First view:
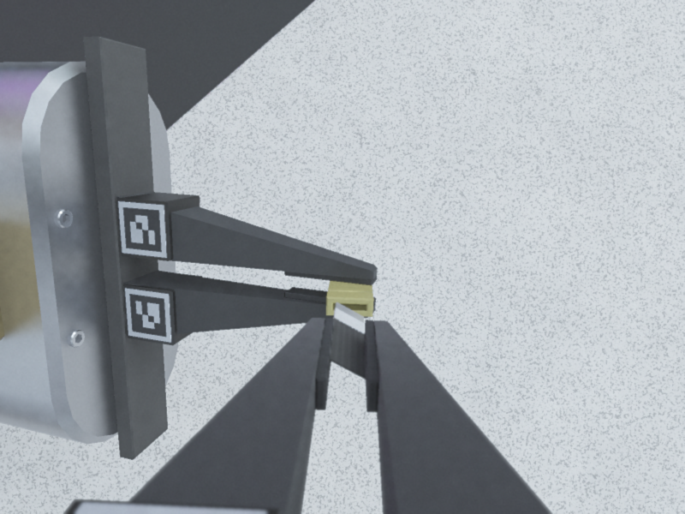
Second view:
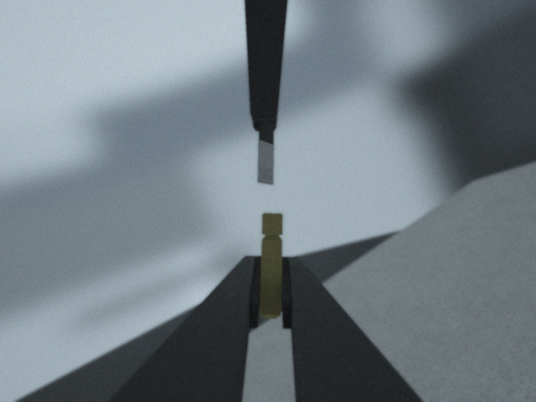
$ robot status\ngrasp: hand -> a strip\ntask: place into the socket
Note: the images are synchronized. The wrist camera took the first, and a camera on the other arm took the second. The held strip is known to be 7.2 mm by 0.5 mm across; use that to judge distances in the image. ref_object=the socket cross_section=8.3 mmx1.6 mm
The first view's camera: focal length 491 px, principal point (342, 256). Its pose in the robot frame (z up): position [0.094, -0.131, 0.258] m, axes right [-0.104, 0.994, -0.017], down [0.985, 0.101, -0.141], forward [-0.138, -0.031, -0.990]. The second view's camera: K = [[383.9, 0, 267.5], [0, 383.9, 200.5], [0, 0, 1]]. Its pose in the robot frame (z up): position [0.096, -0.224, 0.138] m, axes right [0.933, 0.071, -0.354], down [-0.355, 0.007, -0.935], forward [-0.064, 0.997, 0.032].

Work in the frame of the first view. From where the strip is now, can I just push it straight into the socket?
Not yet. Twist the strip 27.7 degrees counterclockwise, as seen from its back end. Shift the strip 1.8 mm to the far side. Then guide it straight in.
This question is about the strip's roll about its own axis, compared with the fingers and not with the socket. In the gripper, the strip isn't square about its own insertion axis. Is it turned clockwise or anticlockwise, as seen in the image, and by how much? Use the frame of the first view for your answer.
clockwise, 27.7°
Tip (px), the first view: (349, 310)
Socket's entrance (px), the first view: (349, 307)
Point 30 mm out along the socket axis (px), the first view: (347, 362)
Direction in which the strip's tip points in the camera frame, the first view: [0.03, -0.24, 0.97]
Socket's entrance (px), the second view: (272, 212)
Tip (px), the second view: (265, 184)
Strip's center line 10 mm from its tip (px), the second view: (266, 142)
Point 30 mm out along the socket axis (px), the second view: (274, 89)
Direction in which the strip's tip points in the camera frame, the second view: [-0.02, 1.00, -0.03]
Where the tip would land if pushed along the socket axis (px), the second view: (265, 212)
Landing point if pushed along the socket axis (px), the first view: (350, 300)
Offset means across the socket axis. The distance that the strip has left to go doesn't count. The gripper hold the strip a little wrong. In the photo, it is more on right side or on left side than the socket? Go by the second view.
Left side
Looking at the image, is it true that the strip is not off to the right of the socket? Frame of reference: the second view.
Yes
